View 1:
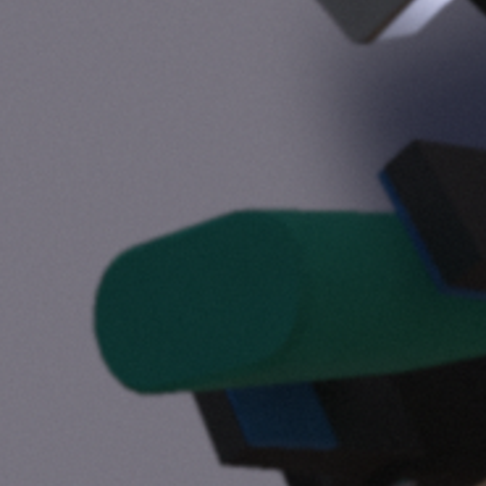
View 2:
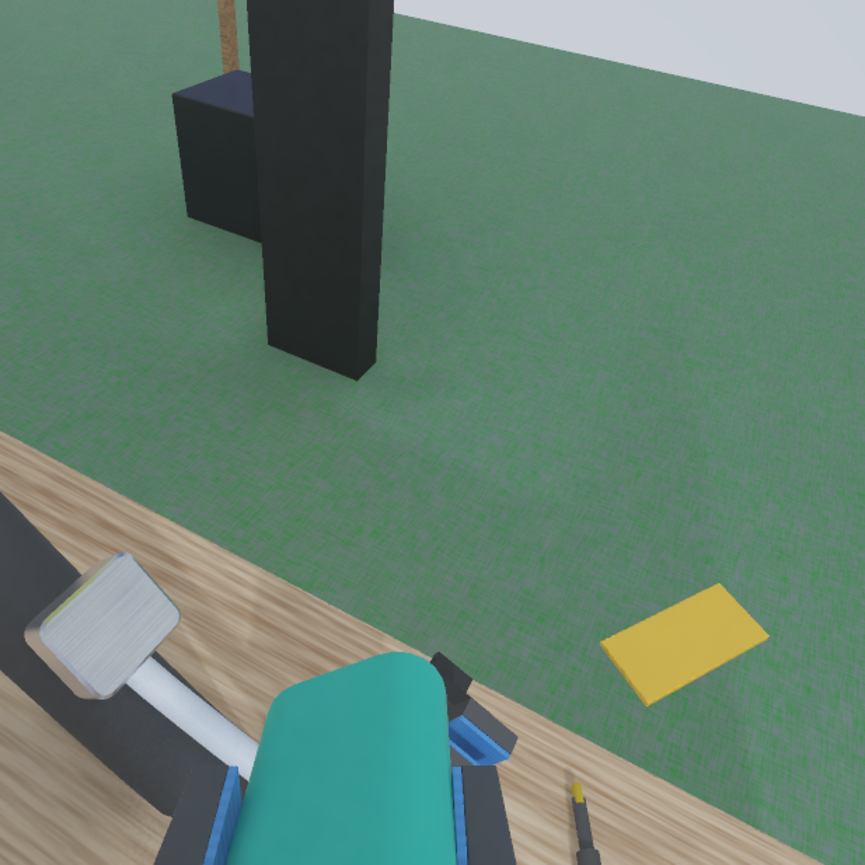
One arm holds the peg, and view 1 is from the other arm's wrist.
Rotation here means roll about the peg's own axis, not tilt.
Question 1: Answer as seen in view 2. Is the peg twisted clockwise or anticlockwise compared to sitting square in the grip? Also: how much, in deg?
Anticlockwise, 22°
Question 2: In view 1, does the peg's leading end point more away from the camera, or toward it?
Toward
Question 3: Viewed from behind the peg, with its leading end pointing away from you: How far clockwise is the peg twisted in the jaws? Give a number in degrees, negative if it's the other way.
-22
